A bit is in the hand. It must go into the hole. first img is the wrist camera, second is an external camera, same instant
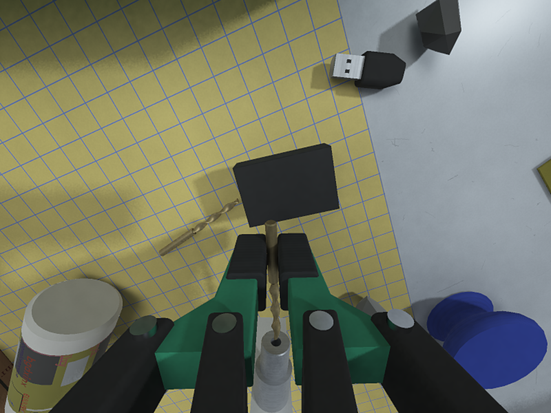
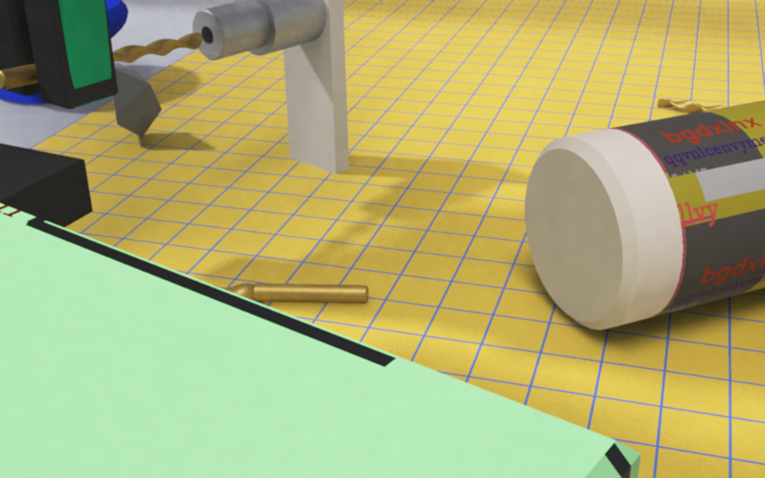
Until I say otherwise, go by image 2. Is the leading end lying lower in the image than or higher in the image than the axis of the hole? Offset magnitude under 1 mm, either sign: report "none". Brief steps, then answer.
Leading end at (199, 40), hole at (207, 35)
Gap along the axis ≈ 2.5 mm
Pushed straight in, it lands at (207, 37)
Its miss has a component of 2.5 px toward the bottom of the picture
Scale that way ≈ 4.3 px/mm
Offset = 2.5 / 4.3 = 0.6 mm
Answer: none
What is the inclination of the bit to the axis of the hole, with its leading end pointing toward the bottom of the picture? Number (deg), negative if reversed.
2
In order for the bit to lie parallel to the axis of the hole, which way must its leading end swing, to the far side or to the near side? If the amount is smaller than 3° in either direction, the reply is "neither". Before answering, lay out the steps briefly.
If it were straight, the bit would be seen about 55° from end-on
It's seen about 48° from end-on
Its rear end leans 55 - 48 = 7° to the near side, so its leading end points to the far side
Answer: near side
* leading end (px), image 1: (276, 336)
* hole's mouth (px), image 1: (275, 341)
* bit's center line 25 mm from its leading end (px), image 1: (274, 290)
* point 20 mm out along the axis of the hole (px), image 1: (279, 303)
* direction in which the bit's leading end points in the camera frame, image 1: [0.03, 0.91, 0.42]
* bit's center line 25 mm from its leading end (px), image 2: (115, 57)
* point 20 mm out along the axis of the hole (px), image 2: (137, 53)
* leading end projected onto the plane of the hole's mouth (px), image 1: (275, 340)
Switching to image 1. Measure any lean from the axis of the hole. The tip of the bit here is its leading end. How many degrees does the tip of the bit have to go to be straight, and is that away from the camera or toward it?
5°, toward the camera
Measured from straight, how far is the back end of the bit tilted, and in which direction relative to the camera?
5°, toward the camera
